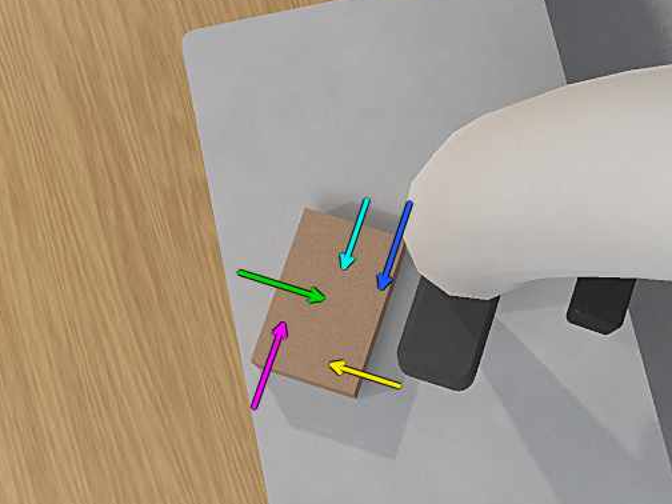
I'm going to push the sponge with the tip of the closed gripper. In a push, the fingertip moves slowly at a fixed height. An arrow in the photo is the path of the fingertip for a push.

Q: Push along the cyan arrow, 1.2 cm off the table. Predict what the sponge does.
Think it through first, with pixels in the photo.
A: The push goes from (367, 199) to (344, 266).
In the photo, it goes mostly down.
The center of mass is at (330, 303).
The push's line passes through the center of mass.
Pushing down, through the center of mass, slides it with almost no turn.
Answer: It slides along with almost no turn.
